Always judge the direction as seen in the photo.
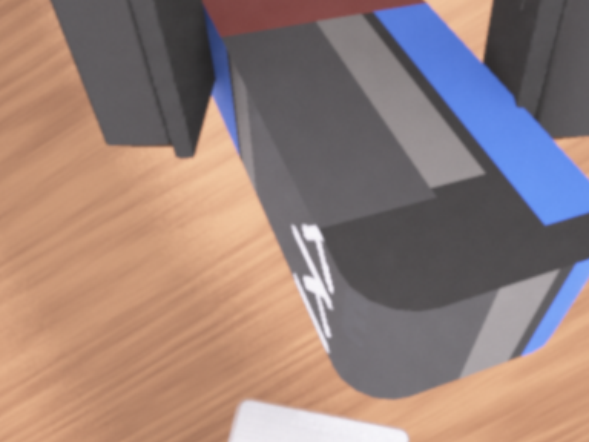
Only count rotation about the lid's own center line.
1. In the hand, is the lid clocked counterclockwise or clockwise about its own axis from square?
counterclockwise
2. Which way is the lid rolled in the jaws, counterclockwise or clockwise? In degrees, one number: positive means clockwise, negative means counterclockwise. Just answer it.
-22.0
